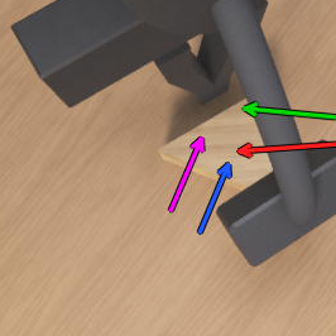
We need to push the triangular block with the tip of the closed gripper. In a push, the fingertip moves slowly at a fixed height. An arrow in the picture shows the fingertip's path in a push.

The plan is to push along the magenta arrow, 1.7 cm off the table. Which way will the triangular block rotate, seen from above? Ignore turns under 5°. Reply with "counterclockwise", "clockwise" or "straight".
clockwise

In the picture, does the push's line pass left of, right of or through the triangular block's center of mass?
Left of it

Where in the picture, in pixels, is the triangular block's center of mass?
(233, 149)

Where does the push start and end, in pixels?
From (170, 210) to (201, 139)
